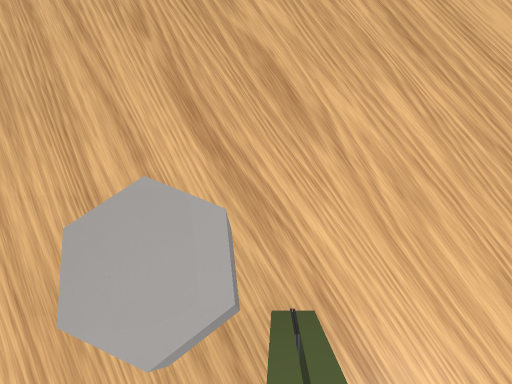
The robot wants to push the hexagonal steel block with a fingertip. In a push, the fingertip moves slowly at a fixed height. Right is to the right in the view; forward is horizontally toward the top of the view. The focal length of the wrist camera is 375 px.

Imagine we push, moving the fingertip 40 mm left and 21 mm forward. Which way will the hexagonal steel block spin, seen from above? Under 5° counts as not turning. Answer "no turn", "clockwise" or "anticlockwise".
anticlockwise

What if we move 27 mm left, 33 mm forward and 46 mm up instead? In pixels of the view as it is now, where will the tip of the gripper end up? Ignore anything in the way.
(194, 182)

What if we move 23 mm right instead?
(361, 325)

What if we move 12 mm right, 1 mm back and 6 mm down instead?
(325, 328)

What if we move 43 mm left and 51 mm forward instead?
(176, 187)
